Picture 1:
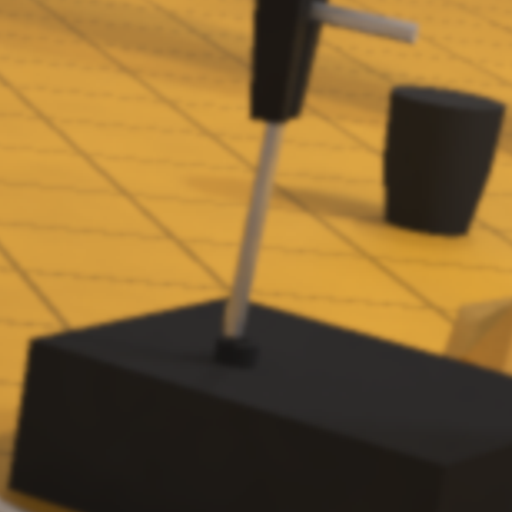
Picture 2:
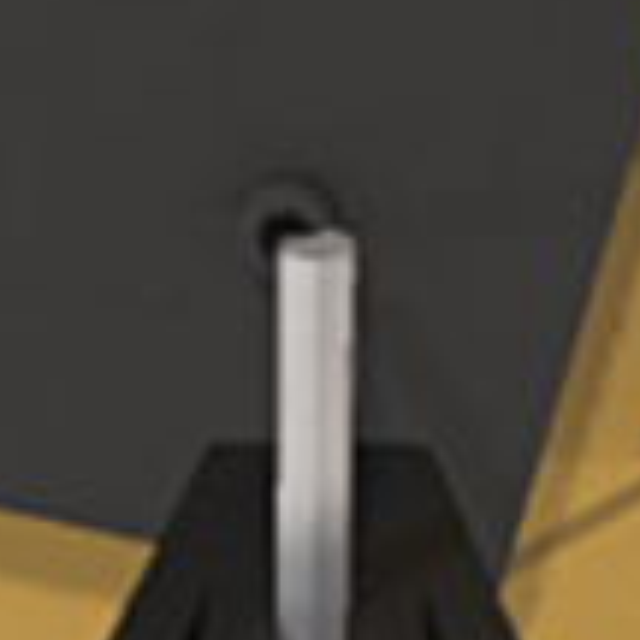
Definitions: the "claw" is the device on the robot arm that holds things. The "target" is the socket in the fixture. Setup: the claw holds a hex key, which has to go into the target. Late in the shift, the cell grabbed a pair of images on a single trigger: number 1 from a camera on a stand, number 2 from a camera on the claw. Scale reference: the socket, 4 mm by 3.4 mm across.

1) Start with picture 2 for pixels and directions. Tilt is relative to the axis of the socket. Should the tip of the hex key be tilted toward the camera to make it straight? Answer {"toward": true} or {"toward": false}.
{"toward": true}
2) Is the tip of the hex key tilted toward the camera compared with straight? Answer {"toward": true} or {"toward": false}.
{"toward": false}
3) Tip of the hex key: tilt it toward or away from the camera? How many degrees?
Toward, 2°
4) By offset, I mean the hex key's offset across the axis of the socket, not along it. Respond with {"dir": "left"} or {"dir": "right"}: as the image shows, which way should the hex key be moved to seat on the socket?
{"dir": "left"}
